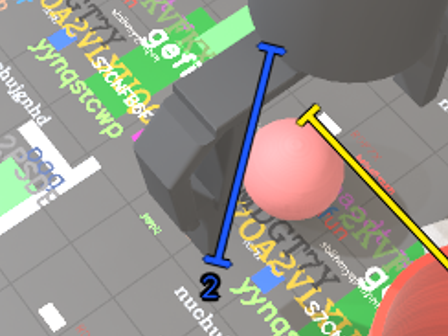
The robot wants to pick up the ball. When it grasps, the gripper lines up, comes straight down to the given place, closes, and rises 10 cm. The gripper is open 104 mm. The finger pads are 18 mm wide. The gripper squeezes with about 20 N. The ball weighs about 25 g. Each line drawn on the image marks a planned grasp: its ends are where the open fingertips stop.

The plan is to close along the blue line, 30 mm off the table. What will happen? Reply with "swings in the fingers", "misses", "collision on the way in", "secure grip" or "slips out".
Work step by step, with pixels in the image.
Open fingertips: (217, 261) and (271, 48)
Way in: clear.
The fingers overlap it by 9 mm from their tips.
They meet a corner or a slope.
That's too steep for friction to hold.
Answer: slips out
